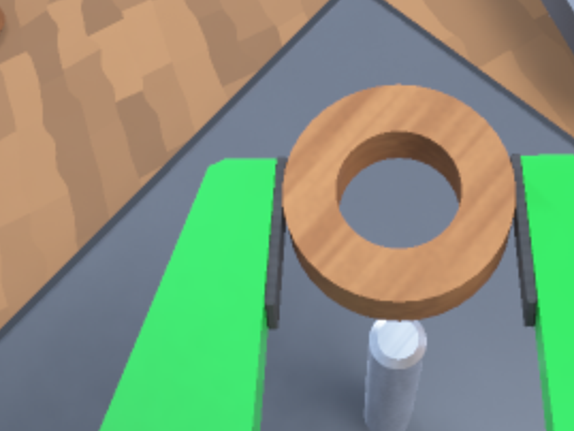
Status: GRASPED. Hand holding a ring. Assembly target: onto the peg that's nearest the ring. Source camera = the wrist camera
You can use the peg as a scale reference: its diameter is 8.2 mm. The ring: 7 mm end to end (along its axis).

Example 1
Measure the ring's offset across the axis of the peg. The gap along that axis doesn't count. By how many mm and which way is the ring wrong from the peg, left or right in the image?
2 mm left
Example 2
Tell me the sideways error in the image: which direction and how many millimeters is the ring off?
Left, 2 mm
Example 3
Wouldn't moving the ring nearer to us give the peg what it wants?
No
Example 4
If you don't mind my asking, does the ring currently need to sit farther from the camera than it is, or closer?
farther
